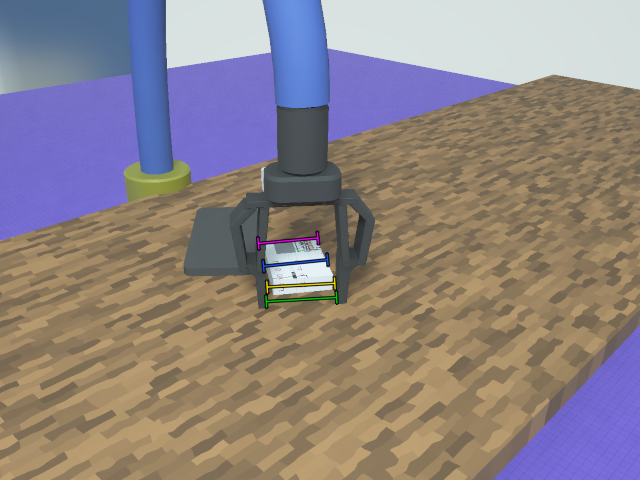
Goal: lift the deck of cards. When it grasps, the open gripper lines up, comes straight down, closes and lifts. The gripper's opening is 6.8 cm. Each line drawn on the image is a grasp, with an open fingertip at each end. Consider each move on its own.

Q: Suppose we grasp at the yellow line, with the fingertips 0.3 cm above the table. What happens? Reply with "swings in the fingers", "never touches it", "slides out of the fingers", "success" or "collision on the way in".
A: success

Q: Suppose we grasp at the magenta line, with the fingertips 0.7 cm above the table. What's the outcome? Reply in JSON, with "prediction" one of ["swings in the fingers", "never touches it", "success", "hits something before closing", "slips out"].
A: {"prediction": "hits something before closing"}

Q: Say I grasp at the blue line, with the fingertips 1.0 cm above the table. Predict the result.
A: It's held firmly, and lifts cleanly.
